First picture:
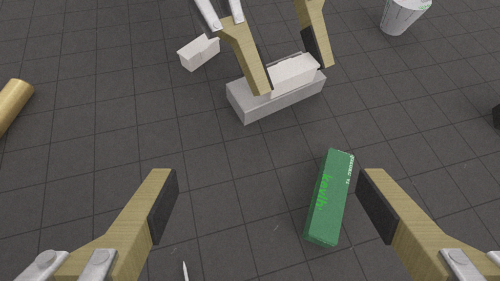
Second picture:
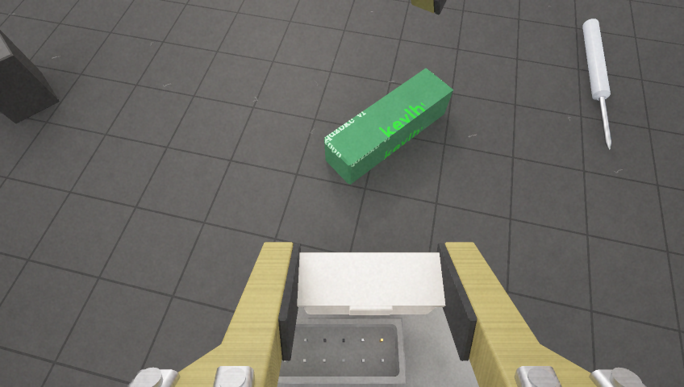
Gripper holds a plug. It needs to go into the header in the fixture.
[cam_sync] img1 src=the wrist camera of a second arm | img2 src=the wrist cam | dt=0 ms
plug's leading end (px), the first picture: (287, 83)
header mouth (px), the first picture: (285, 66)
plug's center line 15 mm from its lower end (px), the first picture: (290, 69)
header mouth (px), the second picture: (333, 349)
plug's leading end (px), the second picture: (366, 290)
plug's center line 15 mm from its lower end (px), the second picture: (370, 279)
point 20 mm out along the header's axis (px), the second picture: (332, 343)
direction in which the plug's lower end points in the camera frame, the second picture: [0.00, 0.44, 0.90]
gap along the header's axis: 2.5 mm
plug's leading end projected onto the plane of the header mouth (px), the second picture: (366, 292)
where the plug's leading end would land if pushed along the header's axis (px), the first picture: (286, 85)
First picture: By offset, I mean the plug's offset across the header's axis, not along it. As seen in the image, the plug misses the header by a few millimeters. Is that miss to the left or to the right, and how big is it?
To the right, 4.1 mm
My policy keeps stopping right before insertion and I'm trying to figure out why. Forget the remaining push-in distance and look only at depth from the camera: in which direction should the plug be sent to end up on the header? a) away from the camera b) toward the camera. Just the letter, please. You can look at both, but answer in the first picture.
a
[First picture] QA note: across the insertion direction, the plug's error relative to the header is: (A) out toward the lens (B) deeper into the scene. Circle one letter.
A
